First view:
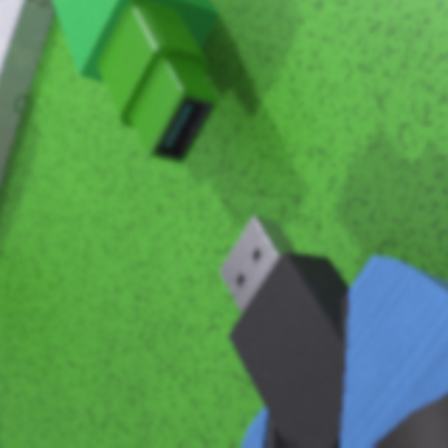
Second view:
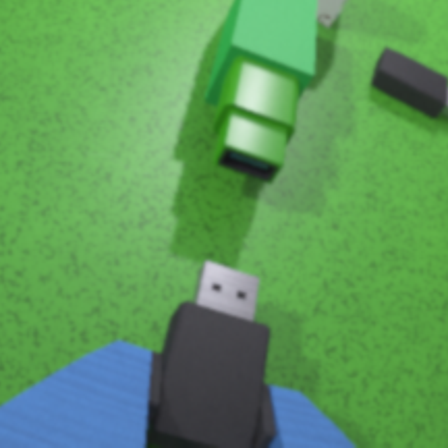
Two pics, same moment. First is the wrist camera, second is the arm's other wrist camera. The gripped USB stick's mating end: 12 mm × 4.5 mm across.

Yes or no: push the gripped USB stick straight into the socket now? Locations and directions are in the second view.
Yes. It's lined up and straight, so slide it straight in.
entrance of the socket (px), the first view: (183, 129)
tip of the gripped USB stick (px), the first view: (247, 245)
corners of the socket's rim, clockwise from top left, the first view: (186, 99), (210, 106), (180, 158), (157, 152)
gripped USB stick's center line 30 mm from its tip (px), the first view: (331, 384)
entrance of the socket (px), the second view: (247, 165)
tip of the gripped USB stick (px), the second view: (229, 274)
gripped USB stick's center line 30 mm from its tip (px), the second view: (204, 402)
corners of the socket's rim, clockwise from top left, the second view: (227, 150), (275, 167), (267, 180), (220, 163)
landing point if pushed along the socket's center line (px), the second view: (248, 165)
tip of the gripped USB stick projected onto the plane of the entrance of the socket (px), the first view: (183, 129)
